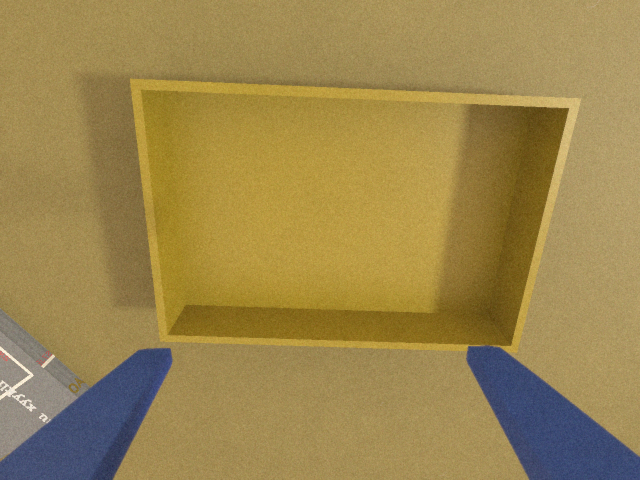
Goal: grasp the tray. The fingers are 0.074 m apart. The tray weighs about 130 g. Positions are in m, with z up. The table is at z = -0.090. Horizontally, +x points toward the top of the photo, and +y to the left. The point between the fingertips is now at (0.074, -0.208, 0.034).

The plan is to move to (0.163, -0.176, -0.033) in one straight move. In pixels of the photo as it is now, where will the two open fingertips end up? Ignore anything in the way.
(109, 3) and (334, 2)

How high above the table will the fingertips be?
0.057 m

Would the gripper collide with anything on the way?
No

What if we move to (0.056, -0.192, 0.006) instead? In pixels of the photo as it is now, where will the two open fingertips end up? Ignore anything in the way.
(161, 347) and (384, 346)
